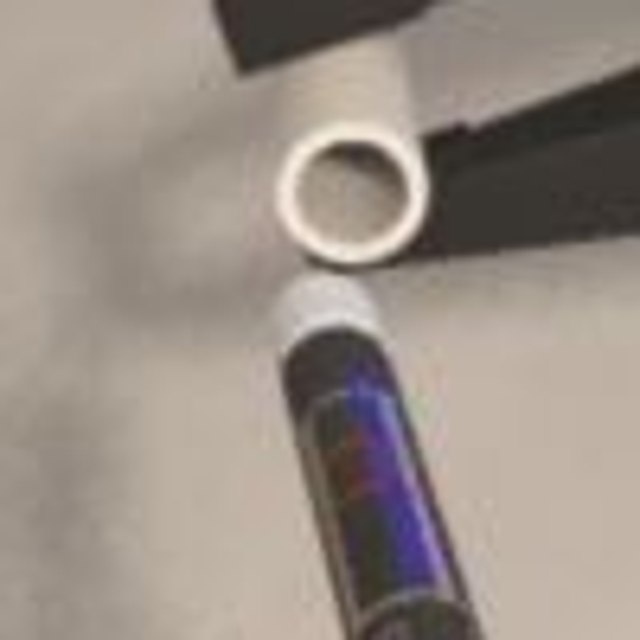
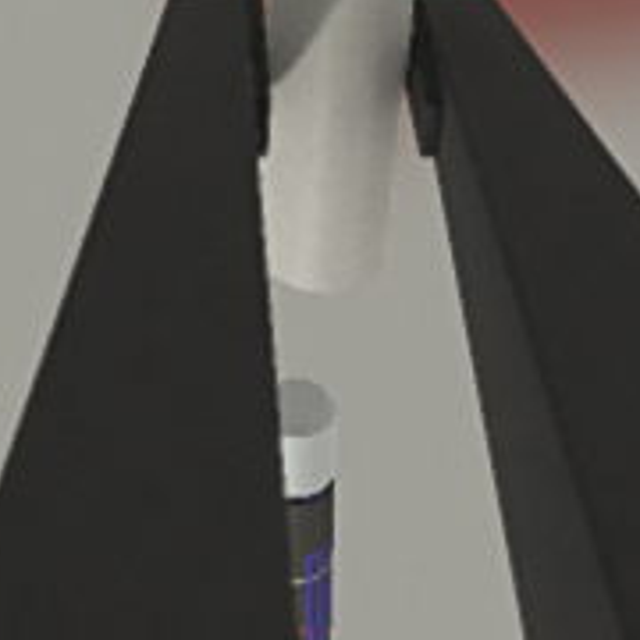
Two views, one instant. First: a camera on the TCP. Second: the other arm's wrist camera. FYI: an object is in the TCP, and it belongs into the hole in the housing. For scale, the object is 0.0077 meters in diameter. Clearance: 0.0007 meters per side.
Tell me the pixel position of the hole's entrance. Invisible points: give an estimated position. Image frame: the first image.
(352, 193)
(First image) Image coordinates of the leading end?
(319, 316)
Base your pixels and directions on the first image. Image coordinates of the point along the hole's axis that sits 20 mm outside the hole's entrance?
(366, 299)
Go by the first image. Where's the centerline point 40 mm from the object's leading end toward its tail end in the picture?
(406, 611)
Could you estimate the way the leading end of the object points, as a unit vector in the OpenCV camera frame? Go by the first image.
[-0.17, -0.47, 0.87]
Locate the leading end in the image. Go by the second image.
(296, 399)
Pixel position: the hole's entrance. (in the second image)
(322, 243)
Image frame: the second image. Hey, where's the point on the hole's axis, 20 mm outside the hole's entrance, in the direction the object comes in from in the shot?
(309, 409)
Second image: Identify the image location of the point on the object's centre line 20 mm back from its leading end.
(295, 556)
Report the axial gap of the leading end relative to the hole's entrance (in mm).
22.3 mm
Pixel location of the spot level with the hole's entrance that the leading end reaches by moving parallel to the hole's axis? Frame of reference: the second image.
(309, 218)
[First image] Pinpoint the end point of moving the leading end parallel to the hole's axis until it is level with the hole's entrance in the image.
(308, 196)
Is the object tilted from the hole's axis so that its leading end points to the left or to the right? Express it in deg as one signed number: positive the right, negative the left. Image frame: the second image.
-3
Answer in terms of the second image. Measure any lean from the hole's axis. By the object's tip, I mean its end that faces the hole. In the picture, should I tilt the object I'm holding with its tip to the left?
No
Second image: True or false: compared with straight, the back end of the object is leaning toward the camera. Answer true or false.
true
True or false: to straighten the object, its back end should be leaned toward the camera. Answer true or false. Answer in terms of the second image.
false
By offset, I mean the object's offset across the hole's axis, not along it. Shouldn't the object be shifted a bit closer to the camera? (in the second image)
Yes
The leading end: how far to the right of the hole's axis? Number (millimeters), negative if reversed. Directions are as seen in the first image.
-3.4
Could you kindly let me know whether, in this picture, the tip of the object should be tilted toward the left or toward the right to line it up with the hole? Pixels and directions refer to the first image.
The tip should be tilted toward the right.
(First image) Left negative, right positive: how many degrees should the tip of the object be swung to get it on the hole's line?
5°
